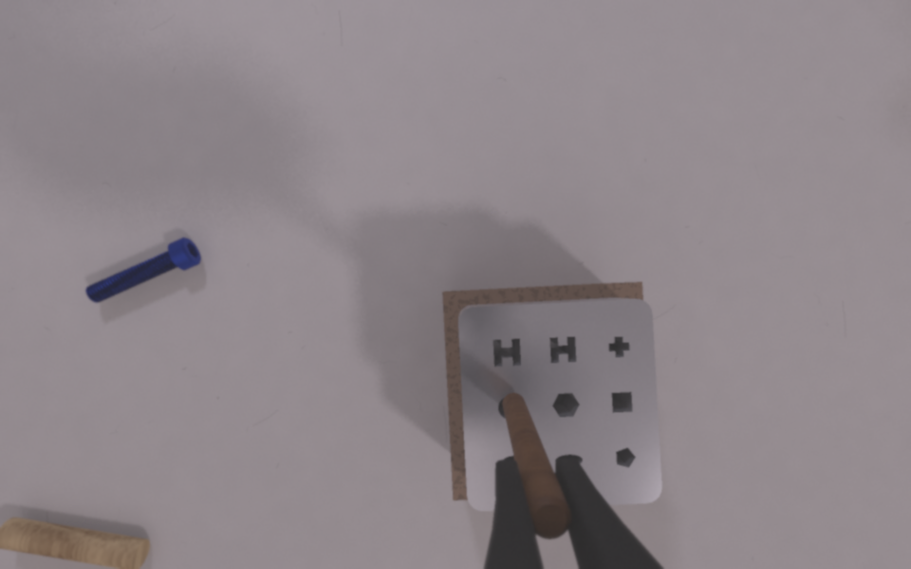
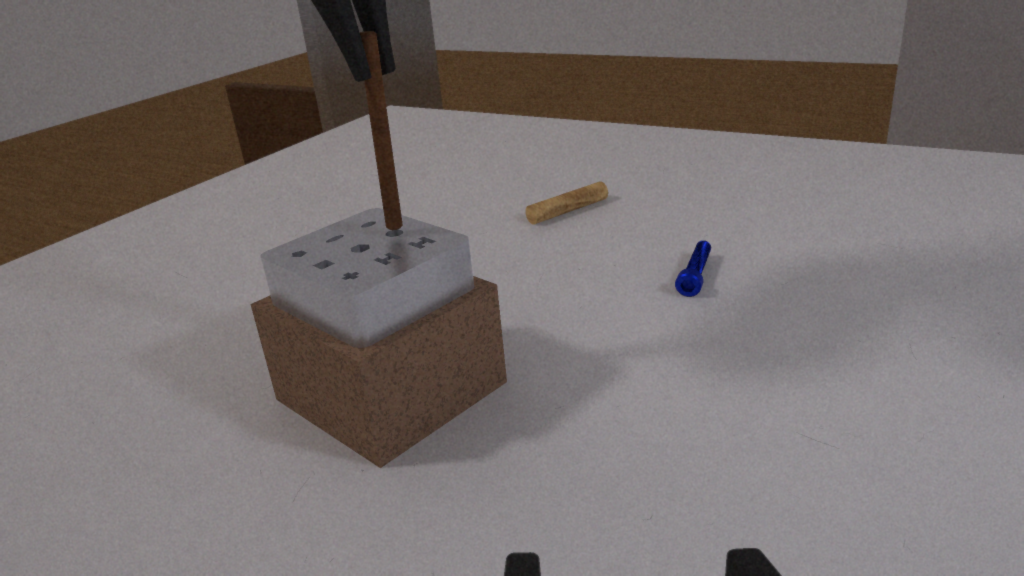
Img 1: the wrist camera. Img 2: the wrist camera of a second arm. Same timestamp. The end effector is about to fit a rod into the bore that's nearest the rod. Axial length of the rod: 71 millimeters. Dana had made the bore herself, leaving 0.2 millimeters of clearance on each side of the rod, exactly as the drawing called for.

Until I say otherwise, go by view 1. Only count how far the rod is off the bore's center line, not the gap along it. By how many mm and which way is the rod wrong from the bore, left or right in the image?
0.8 mm right
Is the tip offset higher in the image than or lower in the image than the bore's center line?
higher
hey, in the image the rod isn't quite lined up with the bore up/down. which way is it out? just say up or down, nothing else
up
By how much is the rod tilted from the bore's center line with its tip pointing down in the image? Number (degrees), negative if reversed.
-0.9
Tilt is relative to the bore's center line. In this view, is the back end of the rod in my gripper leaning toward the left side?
Yes
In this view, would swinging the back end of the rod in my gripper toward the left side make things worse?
Yes
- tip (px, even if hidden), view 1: (513, 403)
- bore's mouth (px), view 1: (509, 407)
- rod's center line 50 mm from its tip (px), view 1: (533, 467)
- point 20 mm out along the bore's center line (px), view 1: (518, 426)
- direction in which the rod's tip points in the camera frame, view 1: [0.04, -0.01, 1.00]
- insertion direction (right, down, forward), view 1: [0.00, 0.01, 1.00]
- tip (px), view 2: (394, 227)
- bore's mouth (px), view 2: (394, 233)
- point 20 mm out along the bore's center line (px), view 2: (386, 183)
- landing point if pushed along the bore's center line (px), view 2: (395, 235)
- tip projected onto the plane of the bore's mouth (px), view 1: (512, 401)
